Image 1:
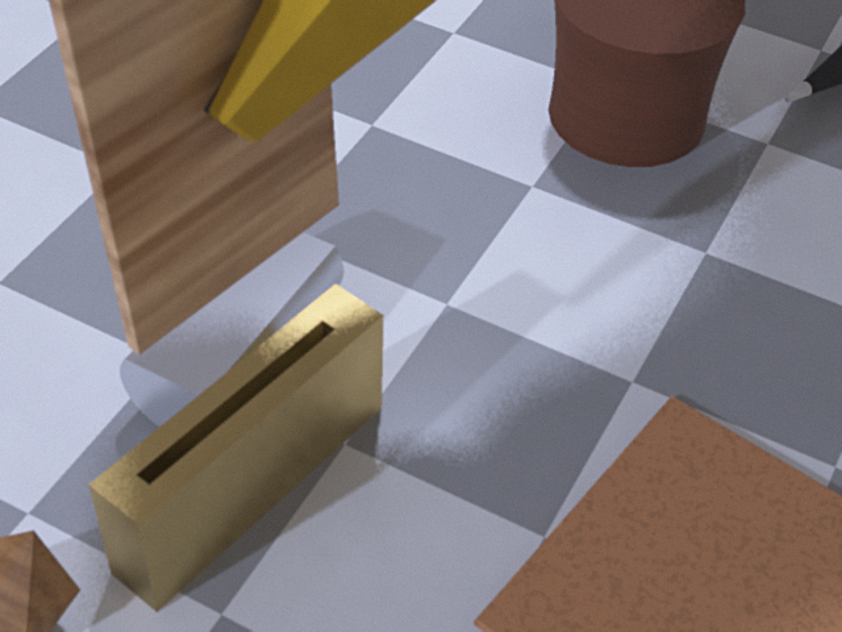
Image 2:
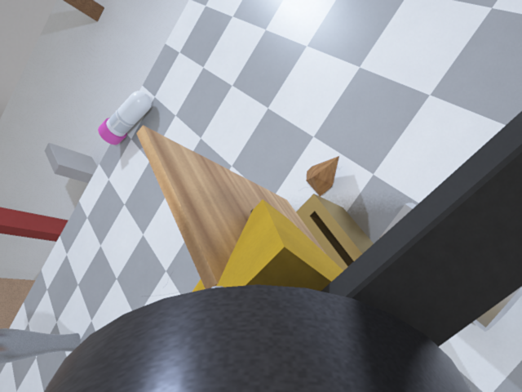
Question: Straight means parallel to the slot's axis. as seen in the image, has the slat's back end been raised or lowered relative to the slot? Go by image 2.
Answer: it's been raised.
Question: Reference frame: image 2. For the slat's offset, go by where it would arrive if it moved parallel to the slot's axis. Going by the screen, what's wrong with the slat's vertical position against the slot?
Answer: It's low
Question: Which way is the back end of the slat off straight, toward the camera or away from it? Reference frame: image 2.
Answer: Toward the camera, by 2°.
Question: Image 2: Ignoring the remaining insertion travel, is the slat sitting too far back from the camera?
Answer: No.
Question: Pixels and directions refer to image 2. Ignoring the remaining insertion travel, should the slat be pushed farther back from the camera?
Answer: Yes.
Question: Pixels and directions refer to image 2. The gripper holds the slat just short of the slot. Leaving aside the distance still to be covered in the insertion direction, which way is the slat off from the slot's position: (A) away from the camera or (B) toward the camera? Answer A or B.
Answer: B
